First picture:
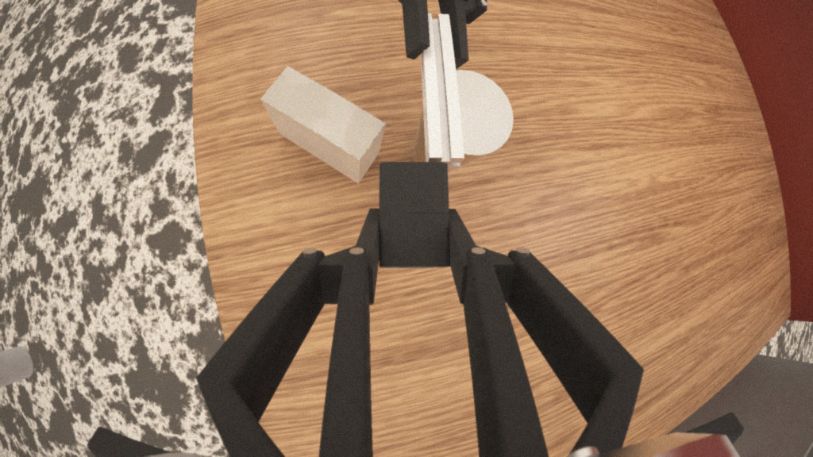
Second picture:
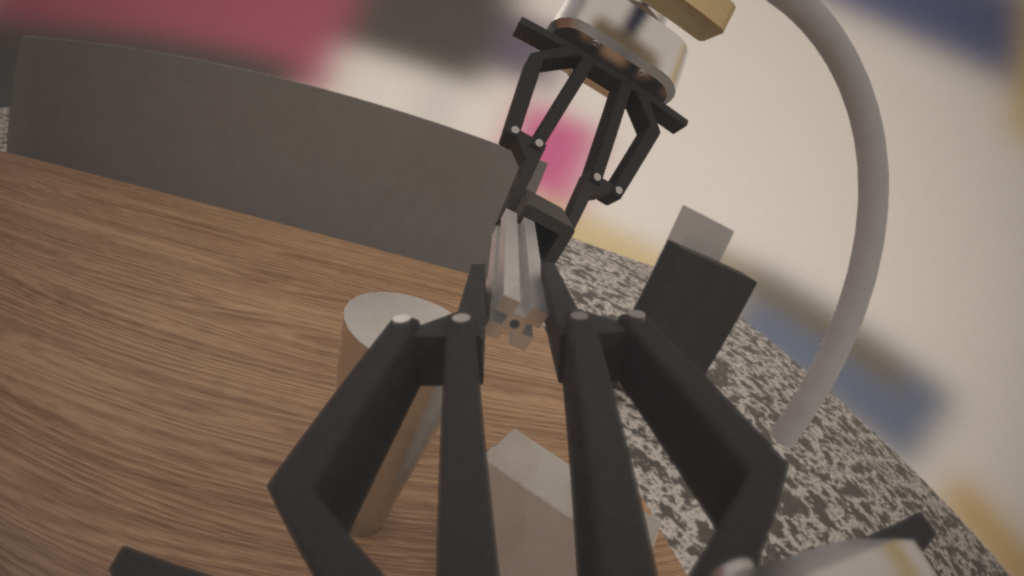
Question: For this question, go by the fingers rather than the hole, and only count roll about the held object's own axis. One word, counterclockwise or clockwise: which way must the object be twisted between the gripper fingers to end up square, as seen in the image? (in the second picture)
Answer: counterclockwise
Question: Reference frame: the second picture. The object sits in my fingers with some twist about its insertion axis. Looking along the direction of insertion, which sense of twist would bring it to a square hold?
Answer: Counterclockwise
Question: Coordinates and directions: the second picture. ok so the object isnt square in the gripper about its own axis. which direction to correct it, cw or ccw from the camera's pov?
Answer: ccw
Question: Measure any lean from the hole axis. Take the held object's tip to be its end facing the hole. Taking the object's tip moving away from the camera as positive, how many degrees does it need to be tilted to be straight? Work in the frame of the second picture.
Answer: 3°
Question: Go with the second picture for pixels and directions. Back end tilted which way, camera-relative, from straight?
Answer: Away from the camera.
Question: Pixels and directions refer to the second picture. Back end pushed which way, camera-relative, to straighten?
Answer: Toward the camera.
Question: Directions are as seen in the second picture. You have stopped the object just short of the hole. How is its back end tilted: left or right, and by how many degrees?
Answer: Left, 2°
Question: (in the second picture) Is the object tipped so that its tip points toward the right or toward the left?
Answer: Its tip points toward the right.
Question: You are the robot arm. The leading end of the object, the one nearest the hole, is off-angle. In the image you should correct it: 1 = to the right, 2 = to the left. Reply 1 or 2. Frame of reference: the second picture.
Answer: 2
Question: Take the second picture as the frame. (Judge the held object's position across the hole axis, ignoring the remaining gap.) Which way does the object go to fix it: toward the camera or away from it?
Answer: Away from the camera, 9 mm.
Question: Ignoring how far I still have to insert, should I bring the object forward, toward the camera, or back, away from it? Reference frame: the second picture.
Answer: I should bring it back.
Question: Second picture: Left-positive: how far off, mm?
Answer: 11 mm
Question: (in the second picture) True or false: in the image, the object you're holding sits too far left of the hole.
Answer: True
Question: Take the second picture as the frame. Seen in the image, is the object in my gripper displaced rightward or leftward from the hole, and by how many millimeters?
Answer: Leftward, 11 mm
